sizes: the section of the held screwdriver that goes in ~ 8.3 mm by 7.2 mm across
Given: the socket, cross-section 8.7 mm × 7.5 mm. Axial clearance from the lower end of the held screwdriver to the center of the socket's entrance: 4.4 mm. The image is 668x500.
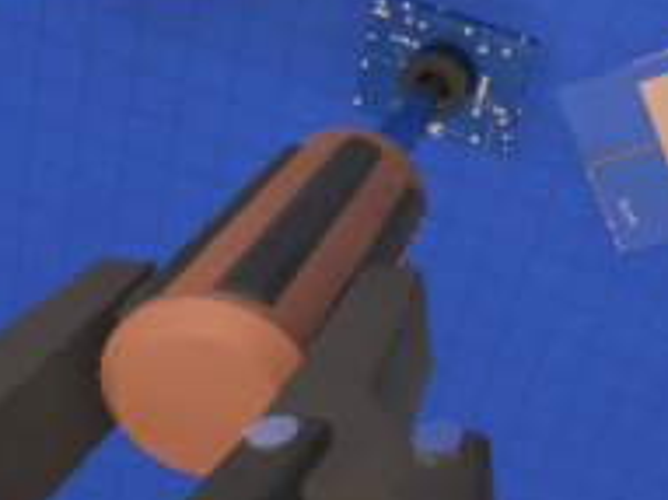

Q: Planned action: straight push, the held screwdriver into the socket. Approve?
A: Not yet. Tilt the held screwdriver's rear end 4° left, pivoting on its leading end. Twist it 18° clockwise, as seen from its rear end. Move the held screwdriver 1 mm toward the top of the picture. Then guide it straight in.
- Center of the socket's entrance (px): (432, 87)
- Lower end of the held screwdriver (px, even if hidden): (426, 97)
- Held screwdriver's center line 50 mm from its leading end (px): (365, 180)
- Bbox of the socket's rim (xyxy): [414, 70, 449, 104]
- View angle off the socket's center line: 24°
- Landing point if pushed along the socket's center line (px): (431, 90)
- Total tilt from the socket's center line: 4°
